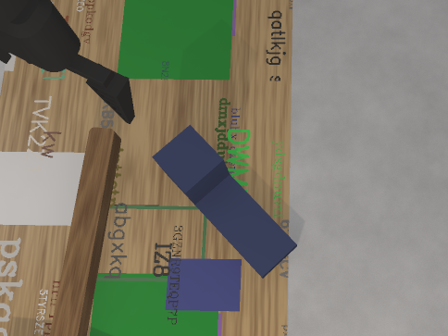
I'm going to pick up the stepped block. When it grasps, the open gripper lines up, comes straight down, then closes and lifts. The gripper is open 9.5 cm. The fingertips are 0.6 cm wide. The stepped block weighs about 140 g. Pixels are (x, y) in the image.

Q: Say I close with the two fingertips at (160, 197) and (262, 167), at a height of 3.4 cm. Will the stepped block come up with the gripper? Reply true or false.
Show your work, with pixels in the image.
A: Way in: clear.
The fingers overlap it by 2.2 cm from their tips.
They meet a corner or a slope.
That's too steep for friction to hold.
Answer: false
